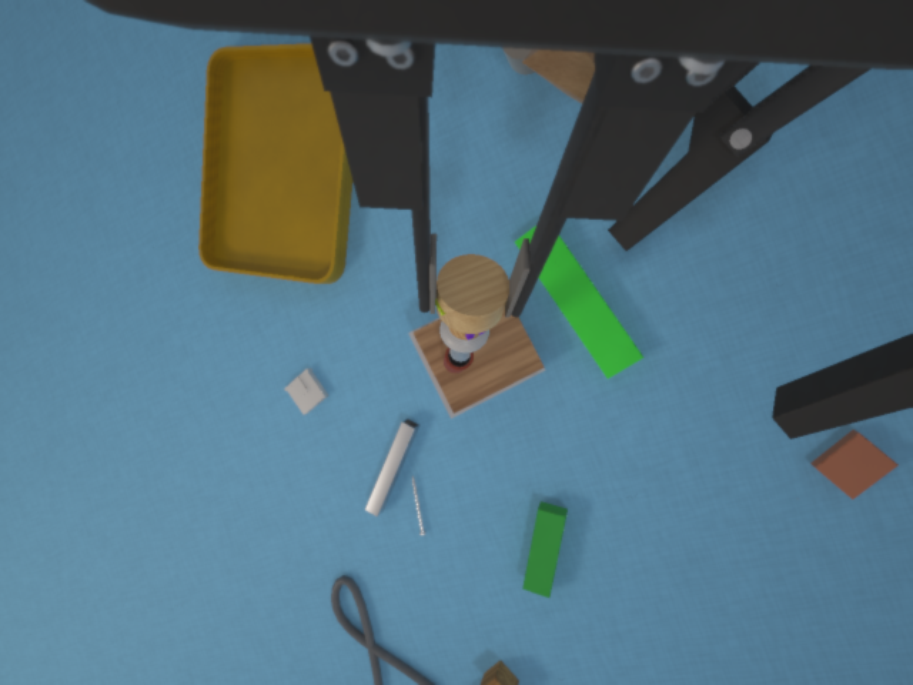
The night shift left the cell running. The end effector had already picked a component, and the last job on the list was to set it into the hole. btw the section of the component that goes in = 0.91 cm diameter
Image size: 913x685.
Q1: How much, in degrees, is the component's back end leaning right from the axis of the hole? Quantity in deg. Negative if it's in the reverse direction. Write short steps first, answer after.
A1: Tip at (460, 352)
50 mm back along its center line: (472, 290)
If it were straight, that would be at (467, 341)
The difference has a component of 5.4 px right
At about 2.9 px/mm, that's 5.4 / 2.9 = 1.9 mm
Its back end leans asin(1.9 / 50) = 2° that way, so its tip points left
Final answer: 2
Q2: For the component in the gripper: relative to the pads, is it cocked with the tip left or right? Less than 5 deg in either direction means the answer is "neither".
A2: neither
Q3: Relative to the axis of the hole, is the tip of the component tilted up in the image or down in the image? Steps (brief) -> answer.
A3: Tip at (460, 352)
50 mm back along its center line: (472, 290)
If it were straight, that would be at (467, 341)
The difference has a component of 52.5 px up in the image
At about 2.88 px/mm, that's 52.5 / 2.88 = 18.2 mm
Its back end leans asin(18.2 / 50) = 21° that way, so its tip points down in the image
Final answer: Down
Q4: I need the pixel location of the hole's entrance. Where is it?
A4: (459, 355)
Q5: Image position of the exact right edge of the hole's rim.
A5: (470, 355)
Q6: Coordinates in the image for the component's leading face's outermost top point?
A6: (459, 343)
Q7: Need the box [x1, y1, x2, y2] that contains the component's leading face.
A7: [450, 343, 469, 361]
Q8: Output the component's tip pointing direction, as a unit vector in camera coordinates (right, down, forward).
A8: [-0.06, 0.44, 0.90]
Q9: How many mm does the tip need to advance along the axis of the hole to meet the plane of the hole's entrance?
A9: Can't tell exactly from nearly end-on: roughly 2 to 26 mm. A side view would help.
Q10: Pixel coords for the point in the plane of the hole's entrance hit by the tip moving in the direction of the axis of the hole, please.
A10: (458, 354)
